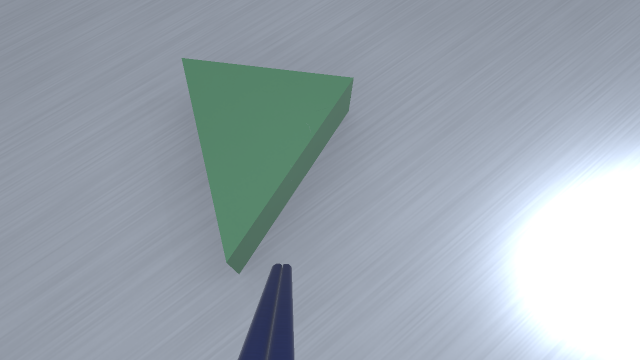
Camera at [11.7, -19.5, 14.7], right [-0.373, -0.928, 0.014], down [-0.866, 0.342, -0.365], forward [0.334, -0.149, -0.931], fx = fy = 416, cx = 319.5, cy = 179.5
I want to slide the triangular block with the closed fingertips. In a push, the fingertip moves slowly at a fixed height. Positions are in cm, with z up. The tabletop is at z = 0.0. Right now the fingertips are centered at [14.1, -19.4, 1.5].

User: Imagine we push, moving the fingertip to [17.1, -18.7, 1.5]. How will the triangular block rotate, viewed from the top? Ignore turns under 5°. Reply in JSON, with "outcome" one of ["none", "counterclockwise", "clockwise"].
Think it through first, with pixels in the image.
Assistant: The push goes from [282, 270] to [230, 192].
In the image, it goes mostly up.
The center of mass is at [259, 140]. Projected to the push's height, it's at [257, 135].
The push's line passes left of the center of mass.
Pushing up, left of the center of mass, turns it clockwise.
Answer: {"outcome": "clockwise"}

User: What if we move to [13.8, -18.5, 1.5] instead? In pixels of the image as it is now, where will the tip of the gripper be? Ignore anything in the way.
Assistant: [256, 290]
